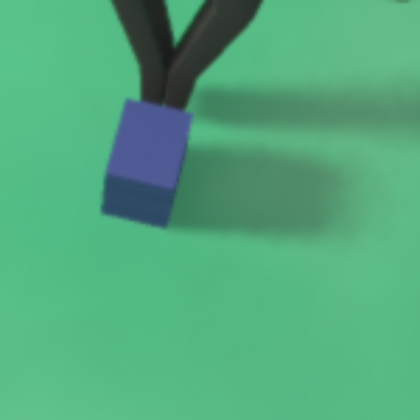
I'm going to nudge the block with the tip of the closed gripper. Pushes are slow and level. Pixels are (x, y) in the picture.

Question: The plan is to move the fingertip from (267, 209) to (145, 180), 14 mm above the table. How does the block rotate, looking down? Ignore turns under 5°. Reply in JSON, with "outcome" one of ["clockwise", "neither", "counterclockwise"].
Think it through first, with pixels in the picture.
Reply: In the picture, it goes mostly left.
The center of mass is at (146, 164).
The push's line passes below the center of mass.
Pushing left, below the center of mass, turns it clockwise.
Answer: {"outcome": "clockwise"}
